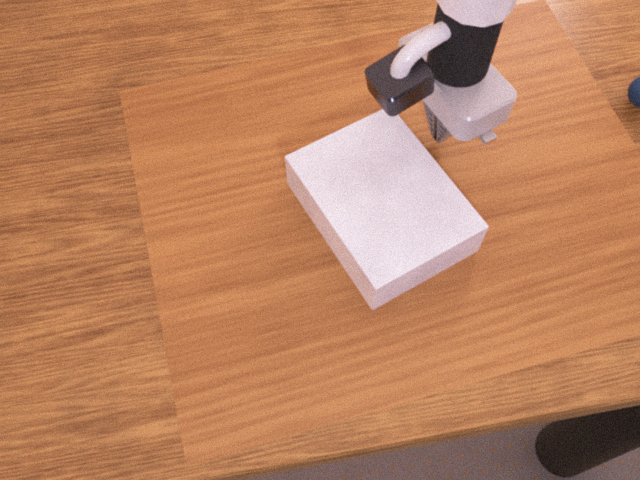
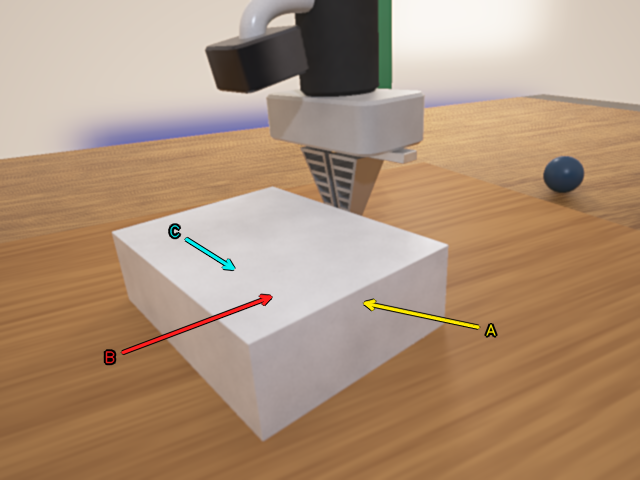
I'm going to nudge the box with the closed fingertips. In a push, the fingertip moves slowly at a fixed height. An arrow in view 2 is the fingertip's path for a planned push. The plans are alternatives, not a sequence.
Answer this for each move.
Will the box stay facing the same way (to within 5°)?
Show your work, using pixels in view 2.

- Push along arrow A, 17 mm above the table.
Center of mass: (269, 275)
Path: (477, 327) to (365, 303)
Looking along the push, its line passes 1 mm left of the center of mass.
That leaves almost no lever to turn it.
Answer: Yes

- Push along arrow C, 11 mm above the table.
Center of mass: (269, 275)
Path: (186, 239) to (232, 268)
The line of the push goes through the center of mass.
That leaves almost no lever to turn it.
Answer: Yes
